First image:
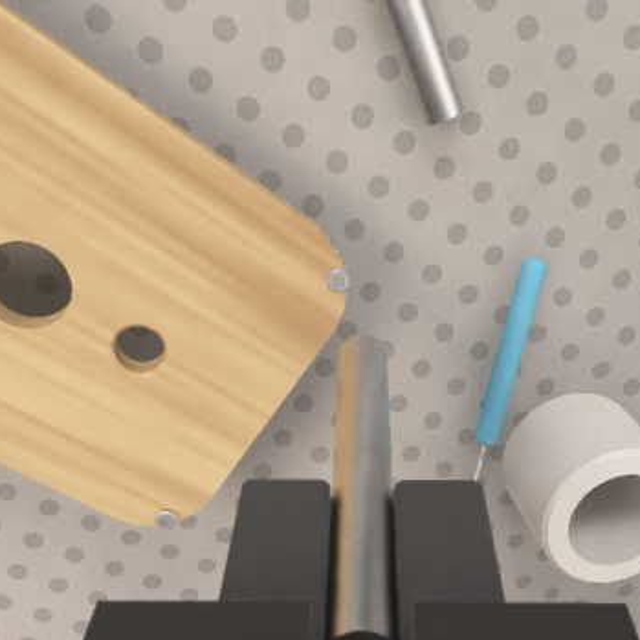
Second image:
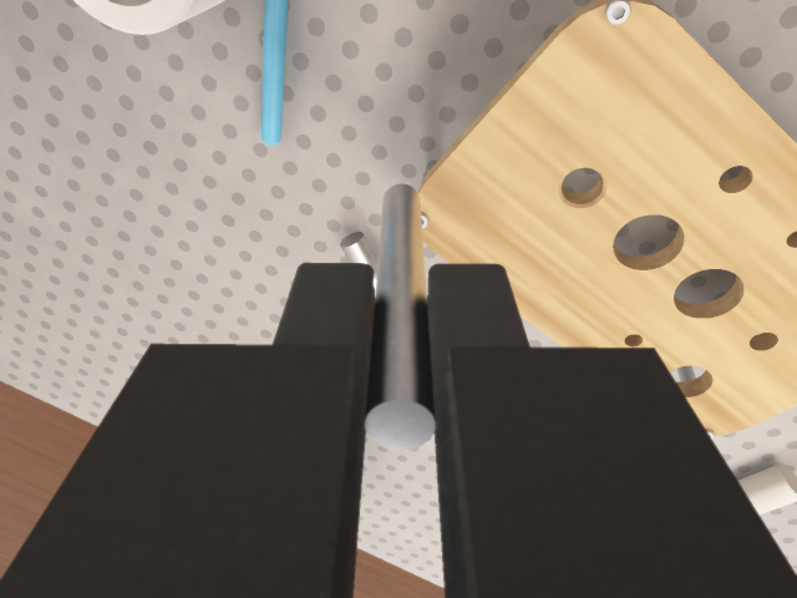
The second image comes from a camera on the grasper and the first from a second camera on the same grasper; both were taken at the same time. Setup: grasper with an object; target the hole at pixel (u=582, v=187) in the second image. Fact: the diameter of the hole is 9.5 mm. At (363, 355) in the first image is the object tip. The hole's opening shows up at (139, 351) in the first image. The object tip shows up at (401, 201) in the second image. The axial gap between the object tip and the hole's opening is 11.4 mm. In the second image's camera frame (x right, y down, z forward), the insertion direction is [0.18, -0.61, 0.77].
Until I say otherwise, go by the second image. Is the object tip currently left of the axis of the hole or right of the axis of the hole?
left
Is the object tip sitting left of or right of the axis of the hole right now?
left
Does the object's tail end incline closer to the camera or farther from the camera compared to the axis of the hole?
closer
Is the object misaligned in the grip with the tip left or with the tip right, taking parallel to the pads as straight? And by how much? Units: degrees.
0°
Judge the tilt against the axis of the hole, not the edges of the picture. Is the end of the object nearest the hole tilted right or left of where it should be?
left
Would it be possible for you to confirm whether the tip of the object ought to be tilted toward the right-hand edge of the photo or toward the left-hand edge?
It ought to be tilted toward the right-hand edge.
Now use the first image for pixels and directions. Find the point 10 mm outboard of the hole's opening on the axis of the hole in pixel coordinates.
(134, 372)
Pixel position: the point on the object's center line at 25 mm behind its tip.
(362, 430)
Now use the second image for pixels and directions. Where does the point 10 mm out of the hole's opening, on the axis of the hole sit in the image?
(586, 208)
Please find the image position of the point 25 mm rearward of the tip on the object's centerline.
(401, 252)
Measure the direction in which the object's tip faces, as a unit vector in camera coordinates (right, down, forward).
[0.02, -0.53, 0.85]
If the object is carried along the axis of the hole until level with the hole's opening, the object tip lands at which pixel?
(409, 179)
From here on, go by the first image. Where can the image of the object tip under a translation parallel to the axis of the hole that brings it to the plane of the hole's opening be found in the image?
(354, 333)
